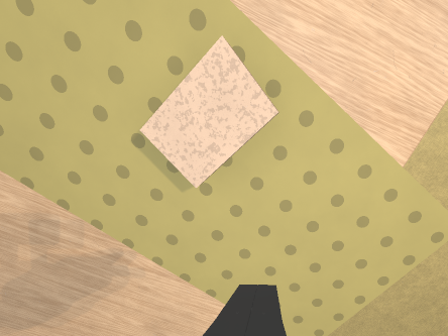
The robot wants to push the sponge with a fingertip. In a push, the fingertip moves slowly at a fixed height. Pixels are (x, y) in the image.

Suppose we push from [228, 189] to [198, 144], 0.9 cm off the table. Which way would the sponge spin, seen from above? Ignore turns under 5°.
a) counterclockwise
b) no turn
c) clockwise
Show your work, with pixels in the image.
In the image, it goes mostly up.
The center of mass is at [211, 121].
The push's line passes left of the center of mass.
Pushing up, left of the center of mass, turns it clockwise.
Answer: c
